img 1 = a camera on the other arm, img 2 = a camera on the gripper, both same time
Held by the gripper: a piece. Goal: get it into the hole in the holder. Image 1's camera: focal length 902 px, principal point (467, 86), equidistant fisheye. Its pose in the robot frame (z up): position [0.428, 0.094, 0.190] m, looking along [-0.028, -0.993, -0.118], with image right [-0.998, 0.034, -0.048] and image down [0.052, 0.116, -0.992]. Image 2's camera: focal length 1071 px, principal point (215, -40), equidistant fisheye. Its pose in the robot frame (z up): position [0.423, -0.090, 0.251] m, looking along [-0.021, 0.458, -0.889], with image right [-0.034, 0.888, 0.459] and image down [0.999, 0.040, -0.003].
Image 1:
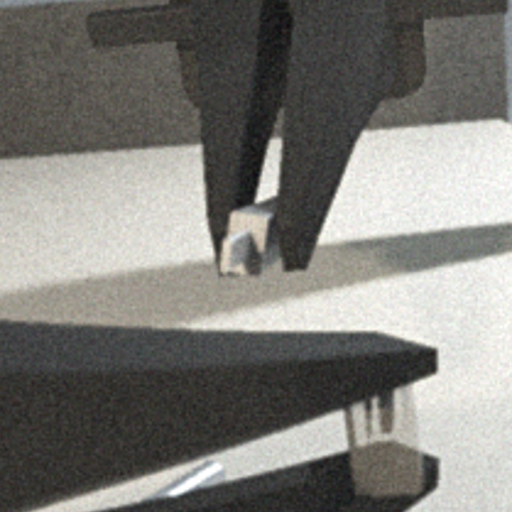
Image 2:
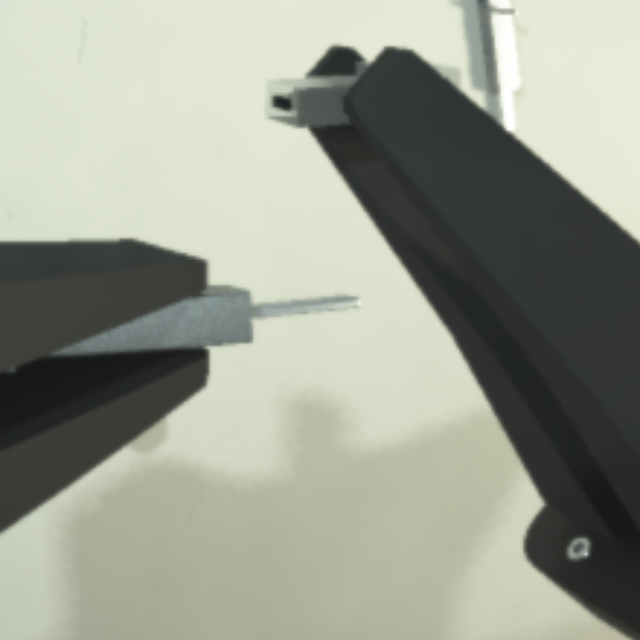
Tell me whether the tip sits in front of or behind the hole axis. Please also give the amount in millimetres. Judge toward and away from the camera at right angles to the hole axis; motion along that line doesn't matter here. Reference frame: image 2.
12.2 mm in front
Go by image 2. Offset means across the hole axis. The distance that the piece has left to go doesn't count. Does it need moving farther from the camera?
Yes.
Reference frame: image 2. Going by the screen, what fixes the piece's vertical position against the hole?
Bring it higher
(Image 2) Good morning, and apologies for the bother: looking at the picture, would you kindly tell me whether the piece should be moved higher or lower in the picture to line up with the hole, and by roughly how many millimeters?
Higher, by 24.6 mm
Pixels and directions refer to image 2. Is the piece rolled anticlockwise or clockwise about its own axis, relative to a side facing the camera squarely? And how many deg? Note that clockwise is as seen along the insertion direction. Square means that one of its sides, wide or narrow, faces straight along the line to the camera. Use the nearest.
Hard to tell from this view: somewhere between 13.0 degrees clockwise and 21.0 degrees anticlockwise. I'd look again from closer, or from another side.
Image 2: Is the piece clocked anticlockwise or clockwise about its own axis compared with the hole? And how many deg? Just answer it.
13.5 degrees anticlockwise
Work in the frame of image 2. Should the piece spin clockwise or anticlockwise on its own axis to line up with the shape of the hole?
Clockwise
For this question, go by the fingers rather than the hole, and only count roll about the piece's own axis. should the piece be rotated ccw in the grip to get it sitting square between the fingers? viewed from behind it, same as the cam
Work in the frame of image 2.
no
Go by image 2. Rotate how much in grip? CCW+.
-13.7°
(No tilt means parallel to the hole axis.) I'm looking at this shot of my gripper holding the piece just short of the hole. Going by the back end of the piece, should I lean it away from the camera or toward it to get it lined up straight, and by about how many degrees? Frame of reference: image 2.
Toward the camera, 7.3°
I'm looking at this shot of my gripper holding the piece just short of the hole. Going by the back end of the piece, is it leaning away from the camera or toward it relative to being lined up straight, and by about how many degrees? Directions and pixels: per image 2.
Away from the camera, 7.3°
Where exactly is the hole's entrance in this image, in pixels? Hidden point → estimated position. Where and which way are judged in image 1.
(387, 373)
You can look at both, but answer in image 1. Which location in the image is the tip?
(225, 256)
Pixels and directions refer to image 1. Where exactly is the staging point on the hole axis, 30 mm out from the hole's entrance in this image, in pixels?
(390, 305)
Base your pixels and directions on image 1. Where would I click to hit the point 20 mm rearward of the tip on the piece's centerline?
(253, 239)
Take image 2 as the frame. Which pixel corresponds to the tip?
(352, 301)
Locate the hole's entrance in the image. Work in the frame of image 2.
(281, 103)
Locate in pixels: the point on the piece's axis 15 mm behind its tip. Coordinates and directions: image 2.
(226, 313)
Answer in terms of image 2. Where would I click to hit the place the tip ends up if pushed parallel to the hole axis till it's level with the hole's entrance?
(355, 300)
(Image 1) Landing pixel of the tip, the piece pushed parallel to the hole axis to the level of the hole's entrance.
(225, 257)
